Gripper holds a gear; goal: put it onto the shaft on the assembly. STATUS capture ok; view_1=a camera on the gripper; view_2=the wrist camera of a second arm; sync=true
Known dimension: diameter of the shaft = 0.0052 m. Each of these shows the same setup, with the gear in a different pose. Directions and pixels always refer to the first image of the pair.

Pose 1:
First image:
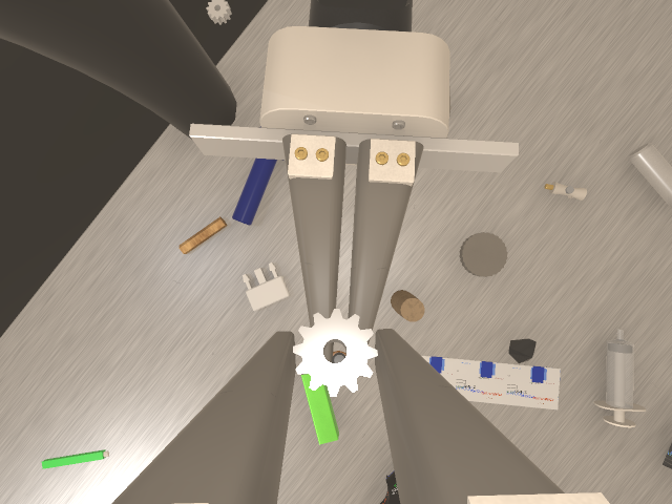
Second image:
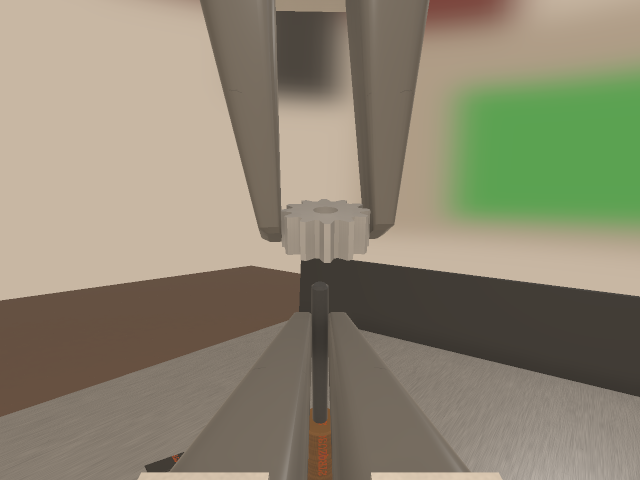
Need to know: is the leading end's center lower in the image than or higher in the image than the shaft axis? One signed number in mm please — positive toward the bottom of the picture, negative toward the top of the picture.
-1.4
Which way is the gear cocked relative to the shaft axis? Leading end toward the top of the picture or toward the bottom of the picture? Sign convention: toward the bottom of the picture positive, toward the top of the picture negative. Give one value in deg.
0
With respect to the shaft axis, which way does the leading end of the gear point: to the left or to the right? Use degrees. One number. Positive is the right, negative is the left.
0

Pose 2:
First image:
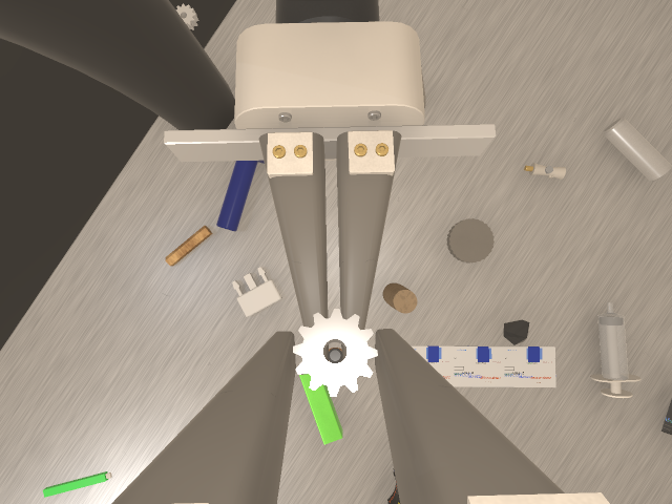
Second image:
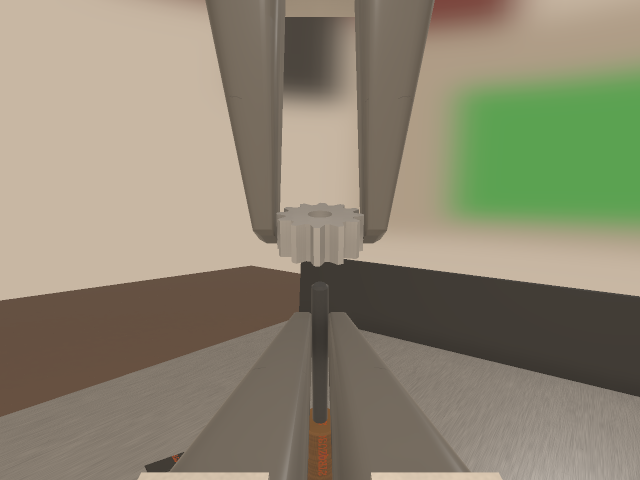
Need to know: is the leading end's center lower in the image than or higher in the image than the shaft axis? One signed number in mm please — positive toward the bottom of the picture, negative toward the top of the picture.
0.0
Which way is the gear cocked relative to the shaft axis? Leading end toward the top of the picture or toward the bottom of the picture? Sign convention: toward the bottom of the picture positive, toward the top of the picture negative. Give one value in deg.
0
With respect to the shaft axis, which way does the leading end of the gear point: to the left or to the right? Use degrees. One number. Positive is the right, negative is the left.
0

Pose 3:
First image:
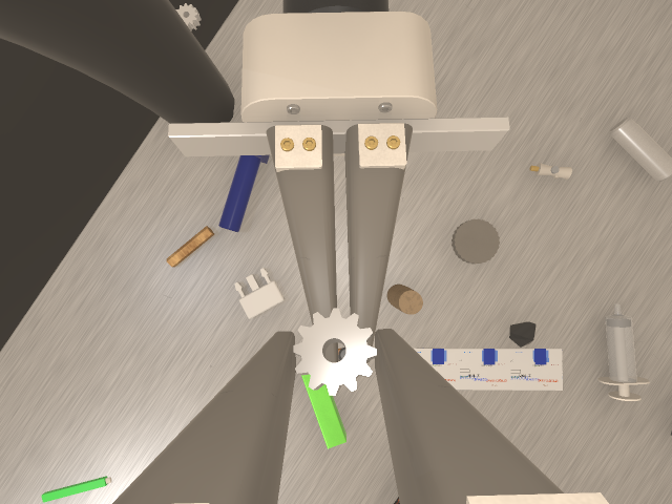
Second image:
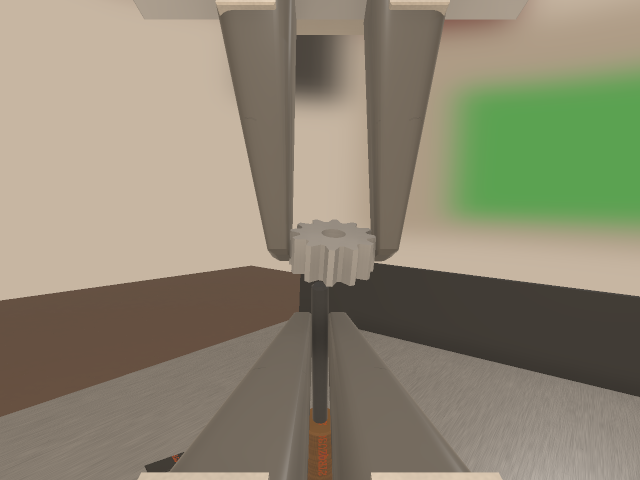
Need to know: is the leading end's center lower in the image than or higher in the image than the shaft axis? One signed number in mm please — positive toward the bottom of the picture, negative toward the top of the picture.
0.0
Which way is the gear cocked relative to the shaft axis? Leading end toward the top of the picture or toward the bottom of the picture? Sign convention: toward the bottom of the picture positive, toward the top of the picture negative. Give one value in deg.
1
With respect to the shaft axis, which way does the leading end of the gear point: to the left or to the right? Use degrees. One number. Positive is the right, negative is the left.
4

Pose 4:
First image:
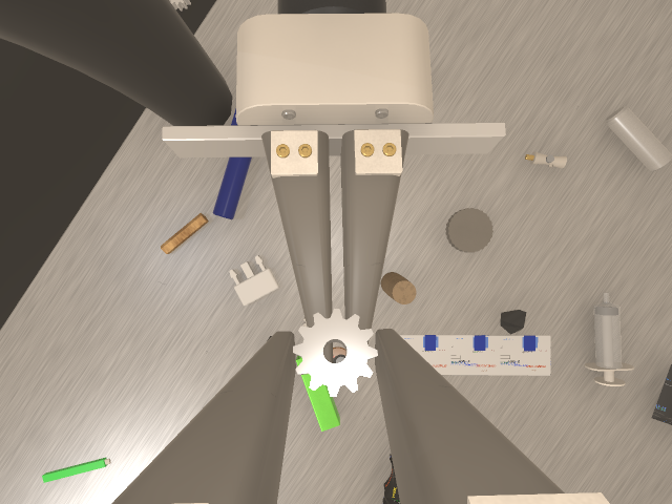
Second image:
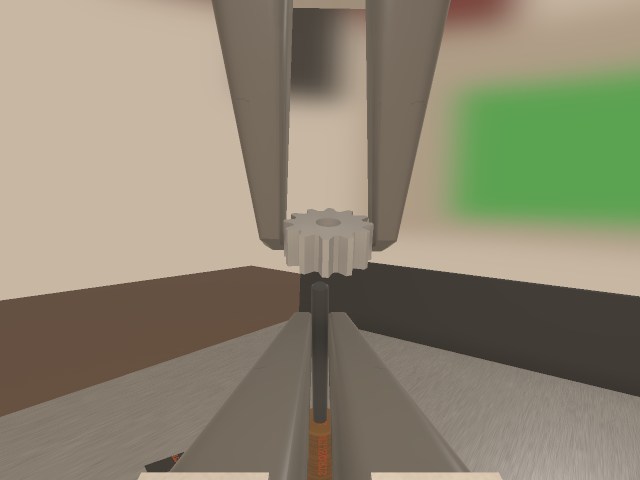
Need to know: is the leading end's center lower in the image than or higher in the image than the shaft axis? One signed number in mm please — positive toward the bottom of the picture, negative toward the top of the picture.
-2.7
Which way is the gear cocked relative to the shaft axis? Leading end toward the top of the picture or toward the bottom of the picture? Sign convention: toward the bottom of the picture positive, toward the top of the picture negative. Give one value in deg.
3
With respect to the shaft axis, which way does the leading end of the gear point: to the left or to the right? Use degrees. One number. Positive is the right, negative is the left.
1

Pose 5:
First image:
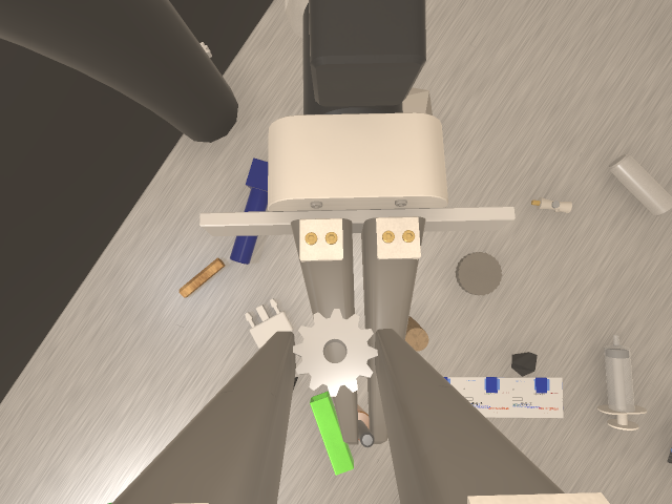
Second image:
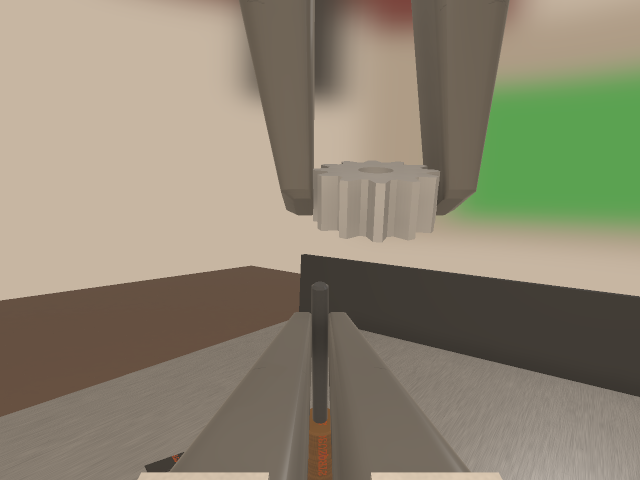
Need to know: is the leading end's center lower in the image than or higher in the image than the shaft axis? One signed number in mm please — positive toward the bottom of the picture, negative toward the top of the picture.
-28.1
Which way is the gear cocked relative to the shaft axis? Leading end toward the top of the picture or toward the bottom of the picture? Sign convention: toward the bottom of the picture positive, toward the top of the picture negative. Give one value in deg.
0
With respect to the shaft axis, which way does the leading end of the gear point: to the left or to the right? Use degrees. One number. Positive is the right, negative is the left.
0
